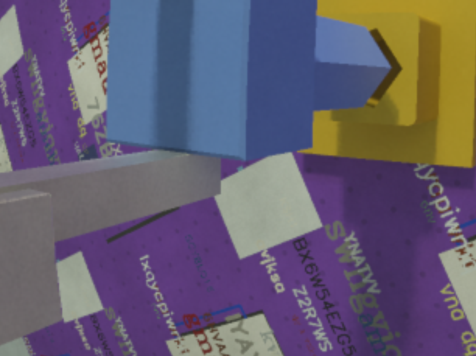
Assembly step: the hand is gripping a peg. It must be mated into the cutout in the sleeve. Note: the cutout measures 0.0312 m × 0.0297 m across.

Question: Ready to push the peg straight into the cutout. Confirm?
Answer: Yes. It's lined up and straight, so push it straight in.

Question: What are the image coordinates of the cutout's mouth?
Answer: [363, 67]

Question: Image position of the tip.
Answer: [353, 66]

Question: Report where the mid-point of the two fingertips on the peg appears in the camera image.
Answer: [204, 55]

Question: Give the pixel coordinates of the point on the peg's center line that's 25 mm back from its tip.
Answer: [322, 64]

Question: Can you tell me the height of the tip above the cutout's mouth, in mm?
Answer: 9.9 mm

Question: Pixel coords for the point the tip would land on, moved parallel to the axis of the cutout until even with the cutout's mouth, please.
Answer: [364, 67]

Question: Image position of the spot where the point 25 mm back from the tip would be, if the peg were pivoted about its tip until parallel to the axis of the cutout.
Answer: [322, 64]

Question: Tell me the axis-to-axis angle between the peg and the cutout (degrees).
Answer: 0 deg
